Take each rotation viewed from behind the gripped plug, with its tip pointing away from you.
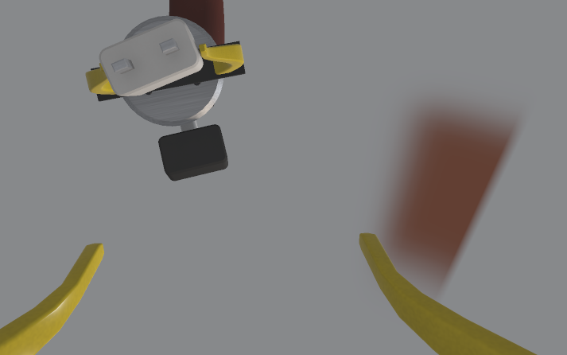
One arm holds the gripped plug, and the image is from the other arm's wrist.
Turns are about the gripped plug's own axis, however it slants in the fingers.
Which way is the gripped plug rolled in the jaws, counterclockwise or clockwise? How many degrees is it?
11° clockwise

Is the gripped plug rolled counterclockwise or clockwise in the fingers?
Clockwise
